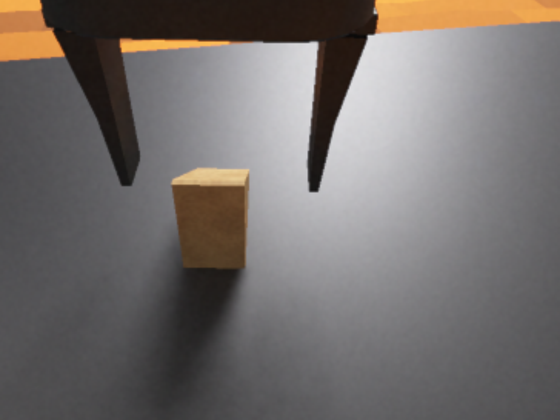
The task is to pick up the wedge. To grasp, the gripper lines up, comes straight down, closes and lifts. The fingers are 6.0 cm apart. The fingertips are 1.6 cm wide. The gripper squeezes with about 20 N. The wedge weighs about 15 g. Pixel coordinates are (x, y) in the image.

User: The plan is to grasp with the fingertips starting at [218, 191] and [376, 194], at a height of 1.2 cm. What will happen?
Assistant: A finger hits the wedge on the way in.
